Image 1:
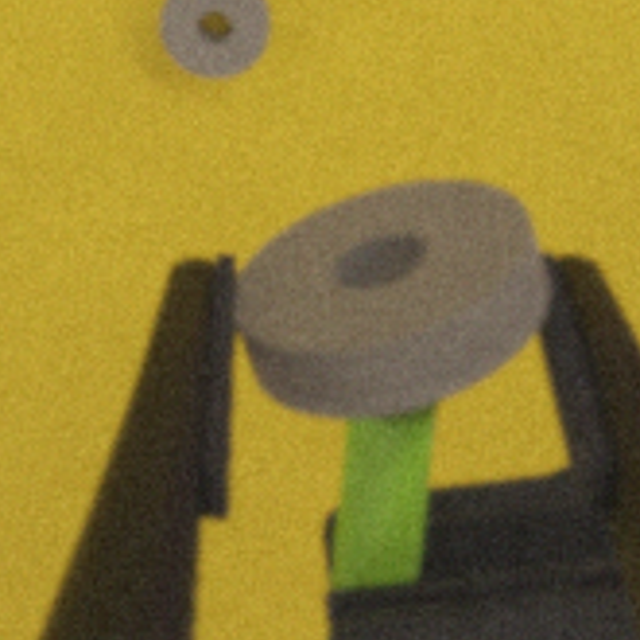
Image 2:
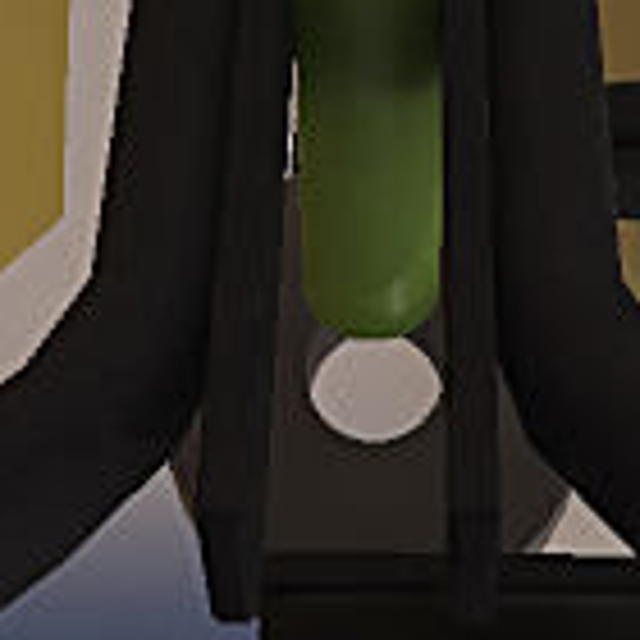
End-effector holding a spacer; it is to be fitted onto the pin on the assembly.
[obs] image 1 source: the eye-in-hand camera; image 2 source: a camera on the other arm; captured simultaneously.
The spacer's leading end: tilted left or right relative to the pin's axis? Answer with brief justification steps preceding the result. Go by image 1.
Leading end at (401, 328)
10 mm back along its center line: (362, 206)
If it were straight, that would be at (413, 201)
The difference has a component of 50.8 px left
At about 14.8 px/mm, that's 50.8 / 14.8 = 3.4 mm
Its back end leans asin(3.4 / 10) = 20° that way, so its leading end points right
So: Right
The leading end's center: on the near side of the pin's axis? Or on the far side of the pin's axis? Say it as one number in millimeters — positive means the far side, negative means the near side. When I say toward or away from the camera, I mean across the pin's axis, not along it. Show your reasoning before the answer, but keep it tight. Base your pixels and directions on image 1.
Image 1: leading end at (401, 328), pin at (393, 398)
Image 2: leading end at (375, 366), pin at (371, 283)
Let g be the gap along the axis, d the offset away from image 1's camera, and s the offset to the right in image 1
s ≈ 0.1 mm
In image 1 it looks 4.9 mm out along the axis: 0.84 g + 0.55 d = 4.9
In image 2 it looks 0.1 mm across the axis (right is positive): -1.0 d + 0.07 s = 0.1
Solving: g = 5.9 mm, d = -0.1 mm
So: -0.1
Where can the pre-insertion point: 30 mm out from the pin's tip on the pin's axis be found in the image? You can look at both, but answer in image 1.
(430, 7)
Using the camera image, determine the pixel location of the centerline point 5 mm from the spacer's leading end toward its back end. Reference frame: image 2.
(376, 397)
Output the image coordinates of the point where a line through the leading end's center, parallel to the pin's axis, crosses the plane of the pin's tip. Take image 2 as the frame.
(373, 284)
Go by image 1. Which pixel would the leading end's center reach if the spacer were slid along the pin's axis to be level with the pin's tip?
(394, 399)
